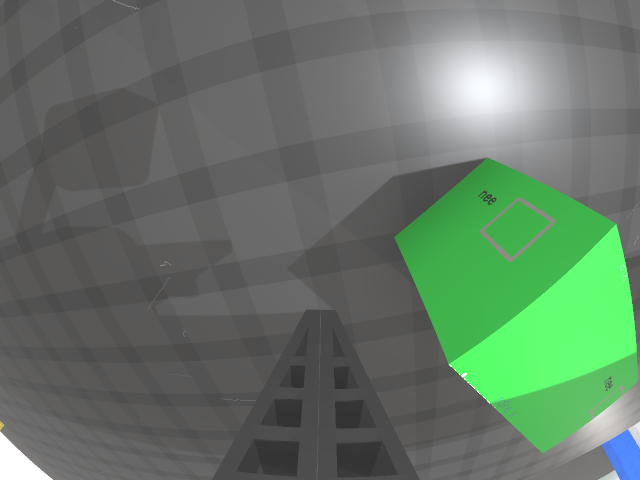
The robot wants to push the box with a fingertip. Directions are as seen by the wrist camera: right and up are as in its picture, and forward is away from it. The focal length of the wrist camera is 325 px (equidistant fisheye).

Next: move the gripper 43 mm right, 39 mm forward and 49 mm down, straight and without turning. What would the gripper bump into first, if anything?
Nothing
